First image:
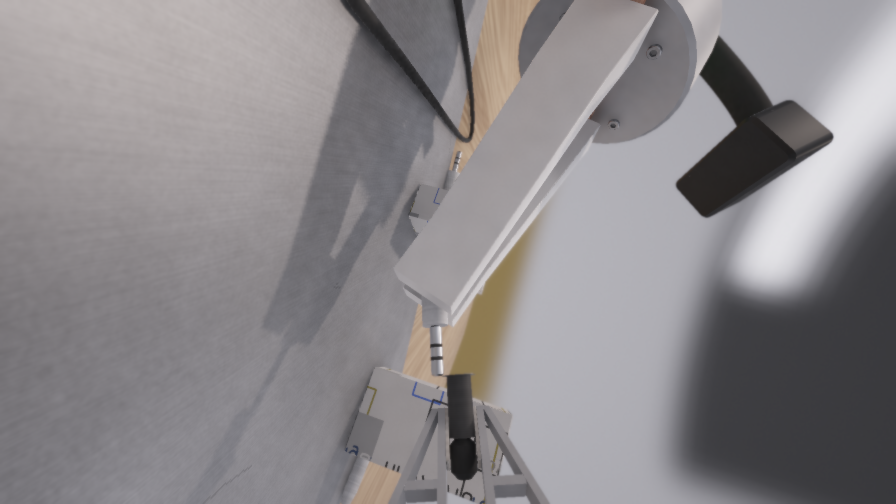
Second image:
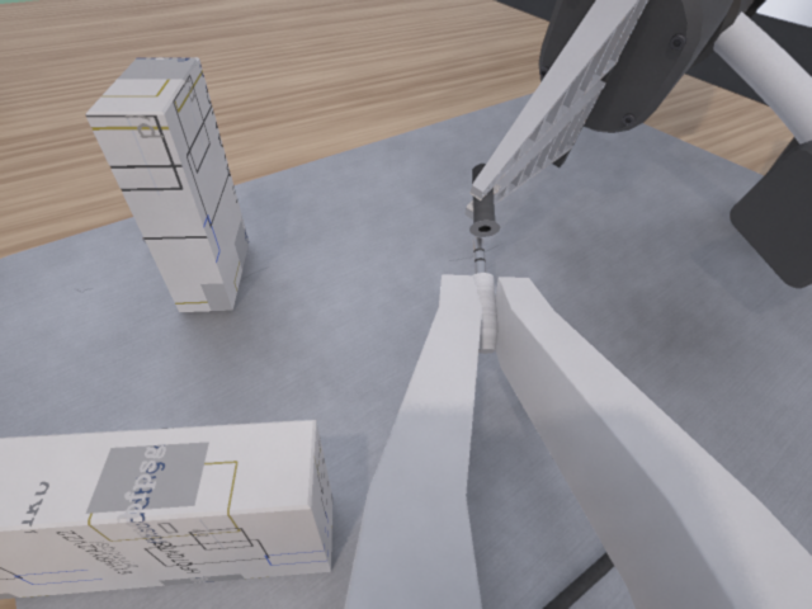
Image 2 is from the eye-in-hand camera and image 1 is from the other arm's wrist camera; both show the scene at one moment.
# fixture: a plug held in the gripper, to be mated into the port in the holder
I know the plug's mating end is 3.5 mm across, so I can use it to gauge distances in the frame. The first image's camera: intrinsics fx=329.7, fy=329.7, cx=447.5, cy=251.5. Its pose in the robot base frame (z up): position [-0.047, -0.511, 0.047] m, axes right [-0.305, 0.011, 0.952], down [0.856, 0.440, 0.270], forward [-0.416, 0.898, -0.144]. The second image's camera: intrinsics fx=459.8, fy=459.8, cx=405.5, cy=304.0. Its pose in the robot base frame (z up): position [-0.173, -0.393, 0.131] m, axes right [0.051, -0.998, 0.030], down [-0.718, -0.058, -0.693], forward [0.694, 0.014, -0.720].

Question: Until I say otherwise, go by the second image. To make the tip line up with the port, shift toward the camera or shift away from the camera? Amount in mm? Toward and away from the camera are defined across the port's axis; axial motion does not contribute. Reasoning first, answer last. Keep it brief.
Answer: The second image: tip at x=478, y=239, port at x=484, y=228
The first image: tip at x=437, y=376, port at x=458, y=375
Let g be the gap along the axis, d the offset away from the second image's camera, and s the offset to the right in the second image
s ≈ -2.2 mm
In the second image it looks 3.1 mm out along the axis: 0.85 g + 0.53 d = 3.1
In the first image it looks -5.8 mm across the axis (right is positive): -0.98 d + 0.2 s = -5.8
Solving: g = 0.2 mm, d = 5.5 mm
Final answer: toward, 5.5 mm

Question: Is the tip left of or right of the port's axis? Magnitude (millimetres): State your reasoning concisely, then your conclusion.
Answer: Tip at x=478, y=239, port at x=484, y=228
Gap along the axis ≈ 0.2 mm
Pushed straight in, it lands at x=478, y=238
Its miss has a component of 6.9 px left
Scale that way ≈ 3.22 px/mm
Offset = 6.9 / 3.22 = 2.1 mm
Final answer: left, 2.1 mm

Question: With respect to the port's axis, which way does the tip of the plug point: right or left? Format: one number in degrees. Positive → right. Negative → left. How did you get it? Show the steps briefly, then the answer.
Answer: Tip at x=478, y=239
30 mm back along its center line: x=484, y=327
If it were straight, that would be at x=481, y=327
The difference has a component of 3.3 px right
At about 3.44 px/mm, that's 3.3 / 3.44 = 1.0 mm
Its rear end leans asin(1.0 / 30) = 2° that way, so its tip points left
Final answer: -2
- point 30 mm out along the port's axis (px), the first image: x=452, y=274
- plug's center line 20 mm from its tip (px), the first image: x=434, y=305
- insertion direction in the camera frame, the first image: [0.05, 0.91, -0.41]
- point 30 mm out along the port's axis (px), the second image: x=488, y=319
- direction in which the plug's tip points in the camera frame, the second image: [-0.01, -0.92, 0.39]
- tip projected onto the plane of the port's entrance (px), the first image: x=437, y=376

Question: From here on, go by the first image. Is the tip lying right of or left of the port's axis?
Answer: left

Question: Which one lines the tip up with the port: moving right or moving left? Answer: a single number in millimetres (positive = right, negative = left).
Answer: +5.8
